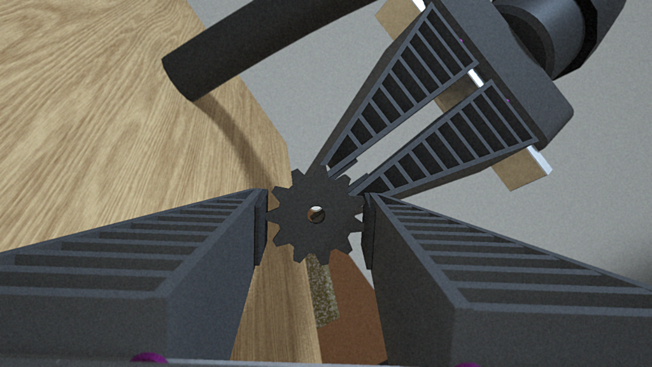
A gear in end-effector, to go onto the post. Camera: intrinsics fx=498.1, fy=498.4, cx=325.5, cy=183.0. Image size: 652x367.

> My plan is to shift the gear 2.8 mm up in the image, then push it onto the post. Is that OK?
Not yet. Tilt the gear's rear end 2° left, pivoting on its leading end. Then make that move, and slide it straight on.
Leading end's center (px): [315, 213]
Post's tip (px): [315, 204]
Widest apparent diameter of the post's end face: 12 px
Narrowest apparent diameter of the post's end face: 12 px
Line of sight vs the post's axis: 2°
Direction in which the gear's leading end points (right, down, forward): [-0.06, 0.00, 1.00]
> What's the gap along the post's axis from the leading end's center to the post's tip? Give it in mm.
Unclear from nearly end-on: probably 0 to 15 mm. A look from the side would help.
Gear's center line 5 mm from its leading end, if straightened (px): [315, 214]
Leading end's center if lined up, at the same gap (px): [315, 204]
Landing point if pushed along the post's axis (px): [315, 212]
